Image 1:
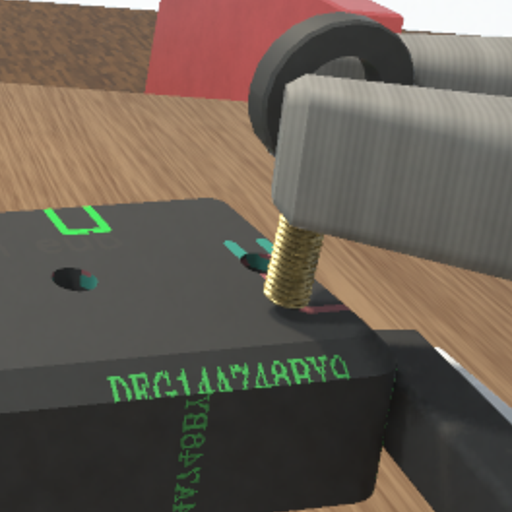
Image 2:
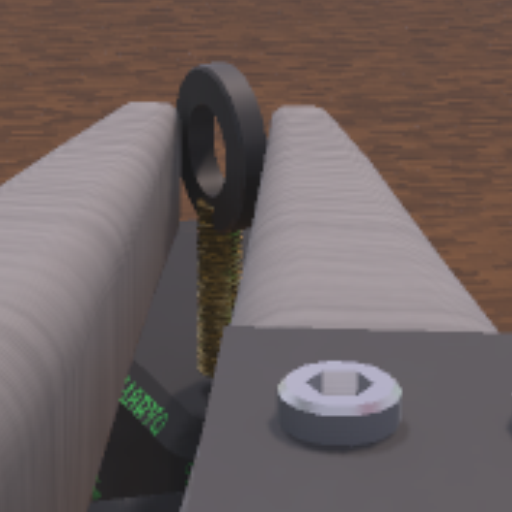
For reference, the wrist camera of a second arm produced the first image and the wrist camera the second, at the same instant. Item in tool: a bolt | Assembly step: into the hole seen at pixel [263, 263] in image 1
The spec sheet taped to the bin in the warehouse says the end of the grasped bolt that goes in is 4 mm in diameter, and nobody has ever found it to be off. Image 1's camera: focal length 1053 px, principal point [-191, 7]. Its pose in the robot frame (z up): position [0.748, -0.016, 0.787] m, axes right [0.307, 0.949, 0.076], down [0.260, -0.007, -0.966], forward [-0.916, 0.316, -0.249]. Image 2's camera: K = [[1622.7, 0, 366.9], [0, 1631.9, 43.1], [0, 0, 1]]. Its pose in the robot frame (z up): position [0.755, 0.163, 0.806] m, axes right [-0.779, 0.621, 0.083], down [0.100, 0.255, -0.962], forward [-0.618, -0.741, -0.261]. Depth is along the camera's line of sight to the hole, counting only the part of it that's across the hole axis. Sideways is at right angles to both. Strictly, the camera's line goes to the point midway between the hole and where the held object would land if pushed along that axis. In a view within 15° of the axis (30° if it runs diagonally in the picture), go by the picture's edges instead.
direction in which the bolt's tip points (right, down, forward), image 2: [-0.02, 0.96, 0.27]
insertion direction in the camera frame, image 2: [-0.03, 0.98, 0.21]

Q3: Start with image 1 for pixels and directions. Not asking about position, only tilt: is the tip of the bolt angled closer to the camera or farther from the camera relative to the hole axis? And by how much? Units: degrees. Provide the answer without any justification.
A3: 0°
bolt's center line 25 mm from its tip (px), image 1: [343, 44]
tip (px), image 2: [219, 368]

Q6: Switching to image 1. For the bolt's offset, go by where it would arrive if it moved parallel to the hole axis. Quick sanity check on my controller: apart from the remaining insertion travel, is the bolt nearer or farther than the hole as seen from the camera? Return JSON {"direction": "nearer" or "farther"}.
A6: {"direction": "nearer"}
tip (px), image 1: [285, 297]
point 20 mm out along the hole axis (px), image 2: [325, 163]

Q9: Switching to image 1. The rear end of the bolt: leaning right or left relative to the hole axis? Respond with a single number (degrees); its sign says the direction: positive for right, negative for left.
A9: 4
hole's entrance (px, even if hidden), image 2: [320, 380]
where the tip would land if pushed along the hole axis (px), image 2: [219, 384]
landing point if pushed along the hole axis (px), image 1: [283, 312]
